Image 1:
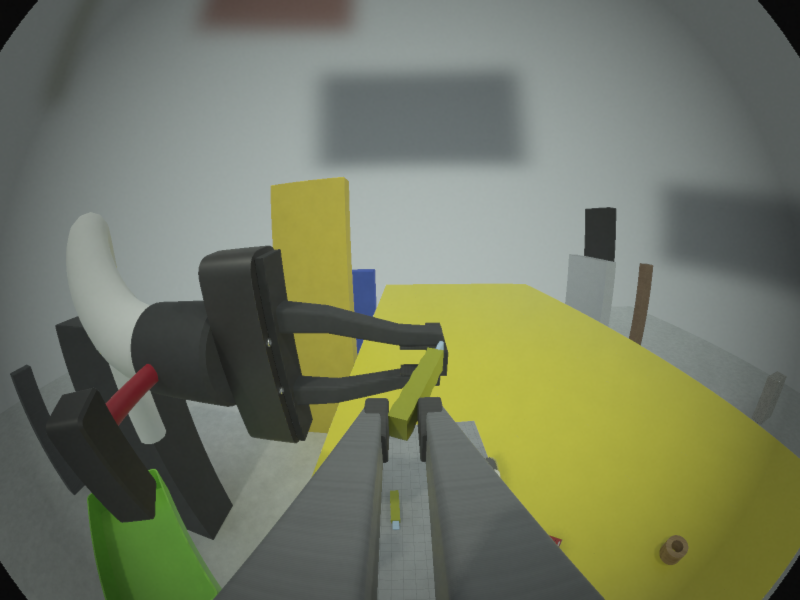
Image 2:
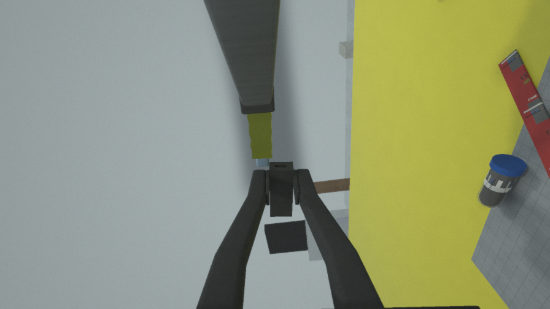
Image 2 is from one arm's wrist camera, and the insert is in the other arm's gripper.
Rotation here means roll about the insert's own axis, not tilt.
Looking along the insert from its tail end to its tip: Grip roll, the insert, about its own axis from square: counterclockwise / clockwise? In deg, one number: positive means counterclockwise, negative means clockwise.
0

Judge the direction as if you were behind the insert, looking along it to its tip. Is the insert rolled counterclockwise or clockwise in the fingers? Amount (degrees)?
0 deg
